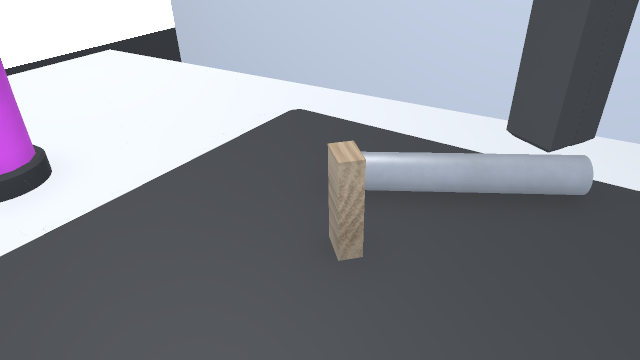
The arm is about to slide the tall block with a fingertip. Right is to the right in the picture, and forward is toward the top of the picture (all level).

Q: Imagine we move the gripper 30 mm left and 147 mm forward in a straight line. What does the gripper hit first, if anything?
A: Nothing
